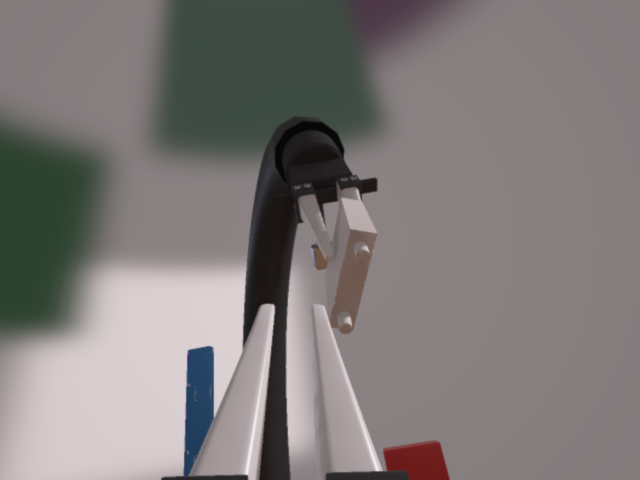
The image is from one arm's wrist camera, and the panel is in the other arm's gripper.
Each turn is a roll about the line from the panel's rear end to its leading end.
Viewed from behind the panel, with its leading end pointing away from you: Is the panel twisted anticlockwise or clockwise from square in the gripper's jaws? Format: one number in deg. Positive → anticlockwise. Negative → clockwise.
18

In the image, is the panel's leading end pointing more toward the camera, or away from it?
Toward

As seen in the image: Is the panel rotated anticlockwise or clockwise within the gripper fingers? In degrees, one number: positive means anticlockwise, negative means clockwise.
-18

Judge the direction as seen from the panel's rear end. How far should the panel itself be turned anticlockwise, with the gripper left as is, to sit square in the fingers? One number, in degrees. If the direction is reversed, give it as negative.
-18
